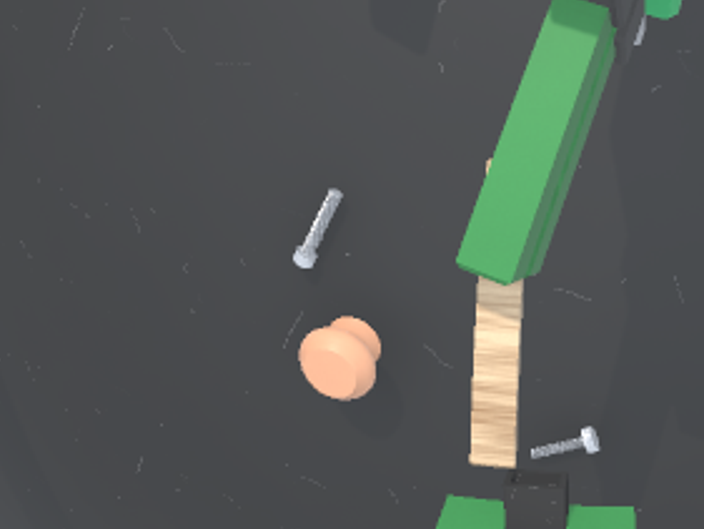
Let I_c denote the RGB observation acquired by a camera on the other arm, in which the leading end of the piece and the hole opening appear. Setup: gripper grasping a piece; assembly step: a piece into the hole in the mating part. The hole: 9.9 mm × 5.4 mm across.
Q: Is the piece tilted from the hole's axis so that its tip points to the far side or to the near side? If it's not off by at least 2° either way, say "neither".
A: Near side
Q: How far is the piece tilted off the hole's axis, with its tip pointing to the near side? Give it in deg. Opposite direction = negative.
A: 11
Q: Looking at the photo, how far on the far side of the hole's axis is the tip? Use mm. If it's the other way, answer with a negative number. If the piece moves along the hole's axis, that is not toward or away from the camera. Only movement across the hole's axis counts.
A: 5.2
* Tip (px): (493, 464)
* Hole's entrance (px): (536, 478)
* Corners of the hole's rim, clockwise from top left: (514, 471), (561, 474), (558, 485), (510, 482)
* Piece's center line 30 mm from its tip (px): (498, 333)
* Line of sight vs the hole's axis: 61°
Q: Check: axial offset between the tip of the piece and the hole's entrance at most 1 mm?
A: Yes
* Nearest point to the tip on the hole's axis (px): (535, 475)
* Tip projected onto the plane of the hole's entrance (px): (493, 468)
